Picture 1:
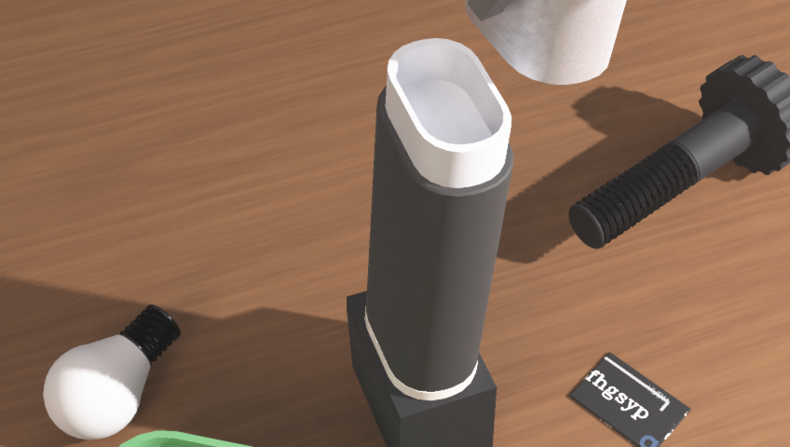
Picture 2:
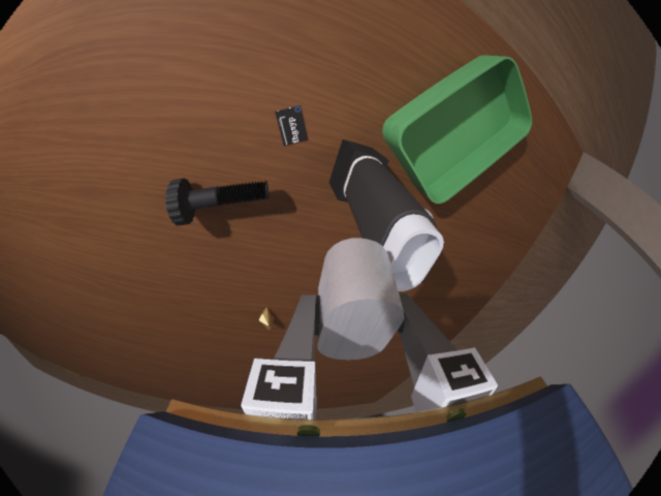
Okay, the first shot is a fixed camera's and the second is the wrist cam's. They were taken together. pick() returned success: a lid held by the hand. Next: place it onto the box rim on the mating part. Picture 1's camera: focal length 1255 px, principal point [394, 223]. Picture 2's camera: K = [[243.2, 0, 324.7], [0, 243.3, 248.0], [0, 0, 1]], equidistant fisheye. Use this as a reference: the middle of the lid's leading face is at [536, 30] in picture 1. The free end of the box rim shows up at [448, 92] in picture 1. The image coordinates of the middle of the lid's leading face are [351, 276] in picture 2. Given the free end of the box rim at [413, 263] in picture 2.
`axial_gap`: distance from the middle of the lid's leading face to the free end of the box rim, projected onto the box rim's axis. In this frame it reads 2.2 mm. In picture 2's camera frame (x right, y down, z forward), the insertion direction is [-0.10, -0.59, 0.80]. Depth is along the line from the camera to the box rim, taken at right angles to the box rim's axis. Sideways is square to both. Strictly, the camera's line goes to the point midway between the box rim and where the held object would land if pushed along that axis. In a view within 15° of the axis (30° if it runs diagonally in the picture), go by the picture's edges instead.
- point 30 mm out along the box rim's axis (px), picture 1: [458, 6]
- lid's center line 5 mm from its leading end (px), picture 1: [539, 16]
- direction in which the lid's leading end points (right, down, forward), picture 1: [-0.10, 0.69, 0.72]
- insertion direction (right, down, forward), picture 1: [-0.05, 0.63, 0.78]
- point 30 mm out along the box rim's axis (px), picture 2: [436, 306]
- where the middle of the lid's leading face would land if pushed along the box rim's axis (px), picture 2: [351, 273]
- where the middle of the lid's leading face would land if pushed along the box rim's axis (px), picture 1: [535, 36]
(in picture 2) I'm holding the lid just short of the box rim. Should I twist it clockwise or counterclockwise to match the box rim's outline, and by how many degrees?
Clockwise, 7 degrees.
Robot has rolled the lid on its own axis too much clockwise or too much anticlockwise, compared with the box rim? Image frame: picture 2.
anticlockwise
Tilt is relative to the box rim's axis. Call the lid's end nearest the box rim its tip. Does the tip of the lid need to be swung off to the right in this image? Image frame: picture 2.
No.
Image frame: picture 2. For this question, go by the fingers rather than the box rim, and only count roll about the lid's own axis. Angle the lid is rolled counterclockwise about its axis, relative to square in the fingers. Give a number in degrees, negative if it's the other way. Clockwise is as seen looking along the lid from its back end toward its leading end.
-9
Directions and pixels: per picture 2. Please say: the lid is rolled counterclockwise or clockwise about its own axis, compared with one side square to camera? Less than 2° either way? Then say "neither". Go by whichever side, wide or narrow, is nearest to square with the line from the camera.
clockwise
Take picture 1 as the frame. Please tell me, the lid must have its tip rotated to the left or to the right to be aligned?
To the right.
